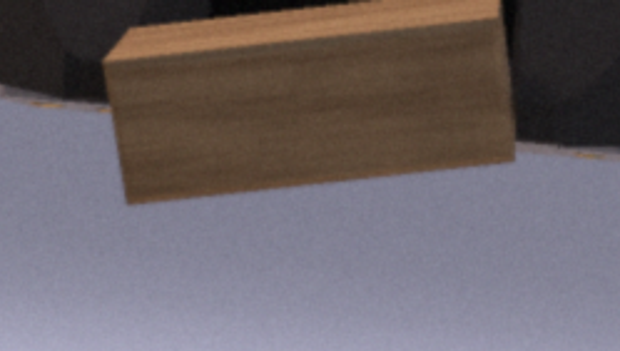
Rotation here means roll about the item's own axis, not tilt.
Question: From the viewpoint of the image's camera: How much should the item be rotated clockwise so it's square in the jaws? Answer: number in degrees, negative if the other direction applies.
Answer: 11.8

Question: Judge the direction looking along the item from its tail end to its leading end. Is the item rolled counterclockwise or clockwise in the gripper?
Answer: Clockwise
